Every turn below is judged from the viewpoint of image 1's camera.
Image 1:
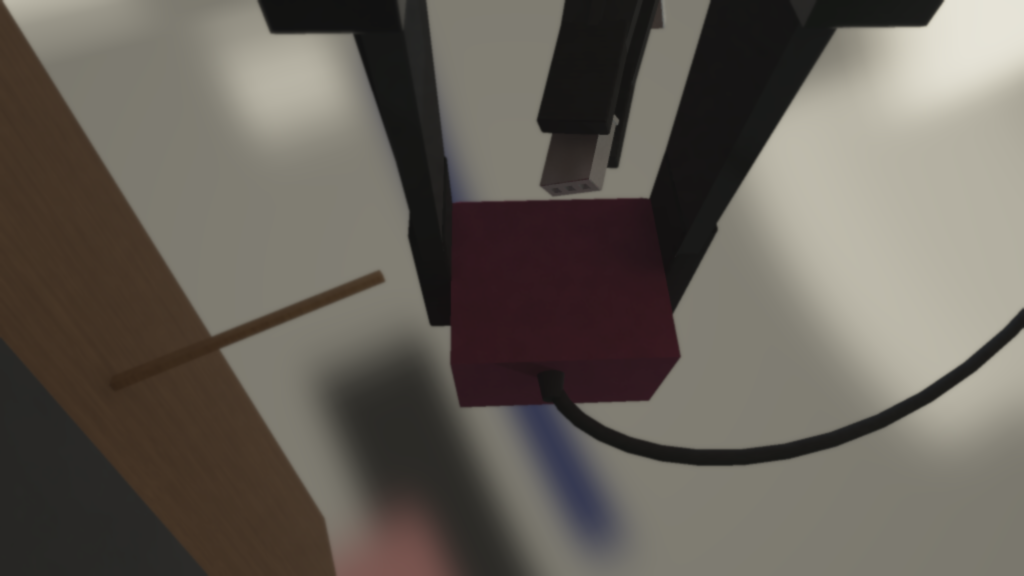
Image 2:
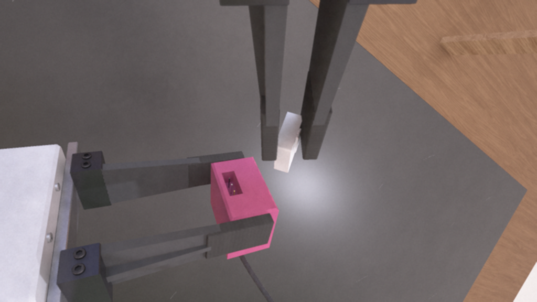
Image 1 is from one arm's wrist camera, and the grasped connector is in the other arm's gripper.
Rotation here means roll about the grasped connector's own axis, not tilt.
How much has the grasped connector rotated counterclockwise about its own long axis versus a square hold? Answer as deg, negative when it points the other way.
21
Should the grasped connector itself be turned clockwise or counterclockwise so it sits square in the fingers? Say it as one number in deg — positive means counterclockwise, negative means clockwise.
-21
